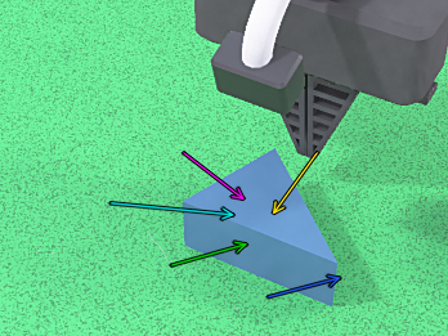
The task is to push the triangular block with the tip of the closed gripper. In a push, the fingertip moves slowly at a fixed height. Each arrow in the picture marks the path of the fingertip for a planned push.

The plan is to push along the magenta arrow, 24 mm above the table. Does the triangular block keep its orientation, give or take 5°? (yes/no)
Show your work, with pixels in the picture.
The push goes from [183, 152] to [243, 198].
In the picture, it goes mostly right.
The center of mass is at [263, 224]. Projected to the push's height, it's at [263, 216].
The push's line passes through the center of mass.
Pushing right, through the center of mass, slides it with almost no turn.
Answer: yes
